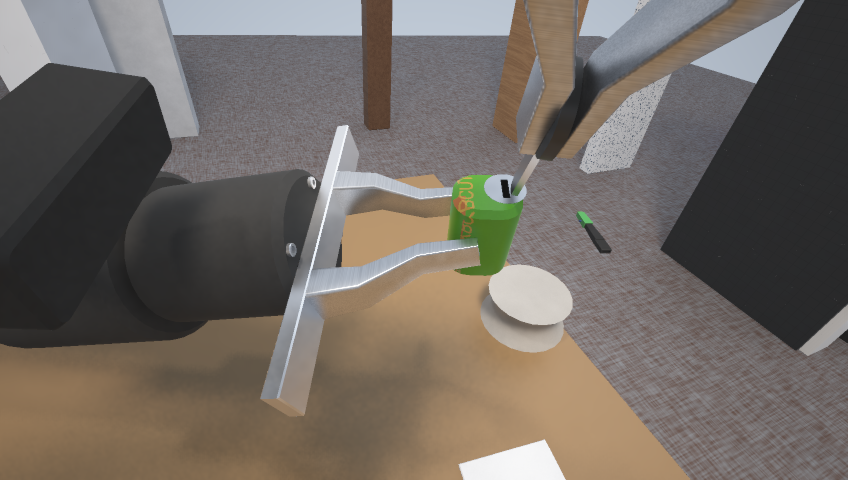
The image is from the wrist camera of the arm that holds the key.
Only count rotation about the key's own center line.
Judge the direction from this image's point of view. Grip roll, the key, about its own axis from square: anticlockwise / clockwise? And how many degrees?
8.1 degrees clockwise
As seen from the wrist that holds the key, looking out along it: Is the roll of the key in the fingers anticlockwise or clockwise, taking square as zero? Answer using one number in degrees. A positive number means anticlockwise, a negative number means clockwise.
-8.1
